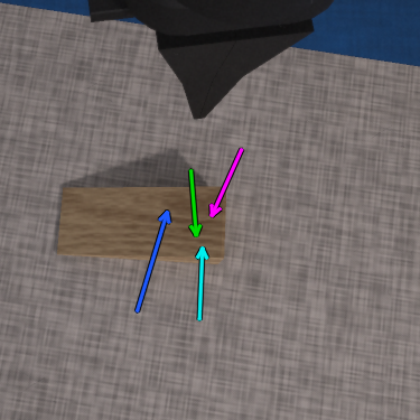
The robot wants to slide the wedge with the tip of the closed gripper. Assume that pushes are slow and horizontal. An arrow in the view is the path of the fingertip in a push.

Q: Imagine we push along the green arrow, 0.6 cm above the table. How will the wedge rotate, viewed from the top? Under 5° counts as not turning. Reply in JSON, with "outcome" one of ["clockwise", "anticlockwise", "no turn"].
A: {"outcome": "clockwise"}
